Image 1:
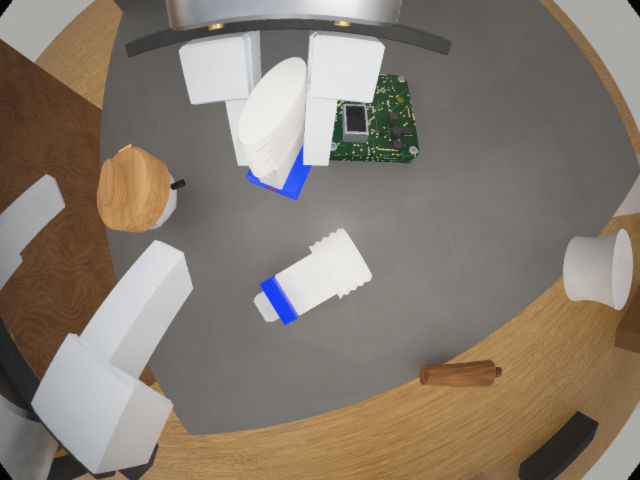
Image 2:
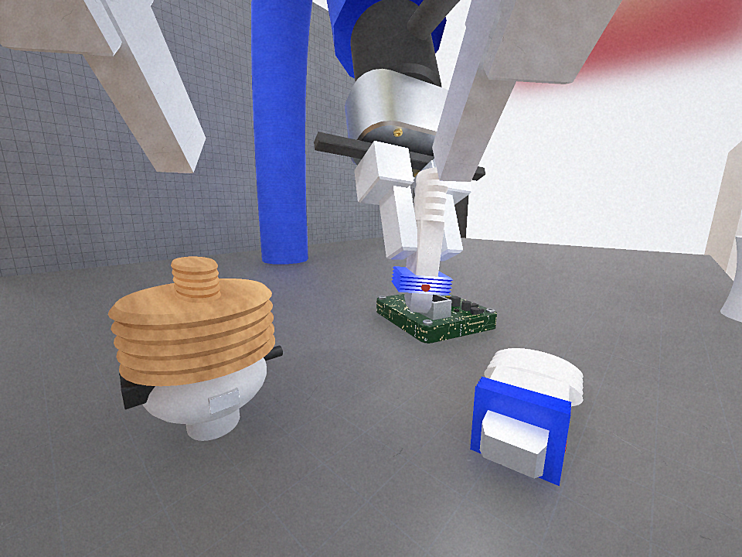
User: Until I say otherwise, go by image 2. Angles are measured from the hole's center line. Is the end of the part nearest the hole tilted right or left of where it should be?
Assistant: left
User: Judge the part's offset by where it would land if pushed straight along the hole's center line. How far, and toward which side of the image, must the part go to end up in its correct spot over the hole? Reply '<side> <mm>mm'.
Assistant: right 10.2mm
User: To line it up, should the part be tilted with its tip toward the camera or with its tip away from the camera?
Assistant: Tilt it 4° with its tip away from the camera.
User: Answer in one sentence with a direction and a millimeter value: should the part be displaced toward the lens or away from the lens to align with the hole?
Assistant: It should be displaced 62.5 mm away from the lens.
